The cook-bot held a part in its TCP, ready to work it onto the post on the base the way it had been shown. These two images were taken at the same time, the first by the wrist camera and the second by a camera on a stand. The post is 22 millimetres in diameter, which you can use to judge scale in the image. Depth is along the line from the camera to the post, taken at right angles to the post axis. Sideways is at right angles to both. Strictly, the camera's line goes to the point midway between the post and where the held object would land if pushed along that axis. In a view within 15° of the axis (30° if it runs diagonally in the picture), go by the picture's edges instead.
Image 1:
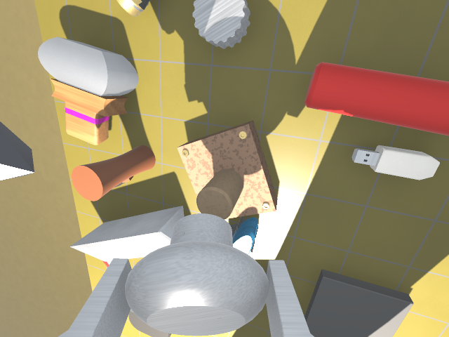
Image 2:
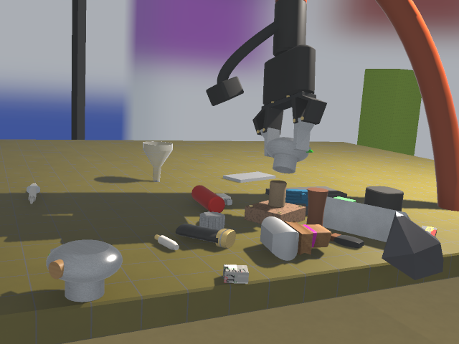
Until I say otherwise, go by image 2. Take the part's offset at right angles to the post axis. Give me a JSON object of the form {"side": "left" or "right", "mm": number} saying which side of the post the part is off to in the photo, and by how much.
{"side": "right", "mm": 5.7}
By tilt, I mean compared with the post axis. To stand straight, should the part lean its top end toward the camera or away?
toward
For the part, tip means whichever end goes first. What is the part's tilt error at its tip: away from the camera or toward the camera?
The tip is off by 26° toward the camera.
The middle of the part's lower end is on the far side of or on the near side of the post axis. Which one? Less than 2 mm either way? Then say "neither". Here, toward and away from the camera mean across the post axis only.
far side
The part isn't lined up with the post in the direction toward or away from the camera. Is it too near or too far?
Too far
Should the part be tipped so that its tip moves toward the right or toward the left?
Its tip should move toward the right.
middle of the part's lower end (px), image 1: (202, 231)
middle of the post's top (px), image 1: (213, 205)
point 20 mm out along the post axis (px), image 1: (199, 225)
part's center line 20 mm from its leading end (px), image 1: (200, 270)
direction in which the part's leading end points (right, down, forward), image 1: [-0.02, -0.64, 0.77]
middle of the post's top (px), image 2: (278, 181)
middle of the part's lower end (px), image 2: (283, 170)
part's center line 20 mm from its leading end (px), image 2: (286, 155)
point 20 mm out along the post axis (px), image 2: (279, 166)
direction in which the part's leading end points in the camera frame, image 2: [-0.19, 0.95, -0.26]
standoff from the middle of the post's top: 15.2 mm
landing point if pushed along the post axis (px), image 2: (282, 181)
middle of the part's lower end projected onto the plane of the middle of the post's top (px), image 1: (212, 215)
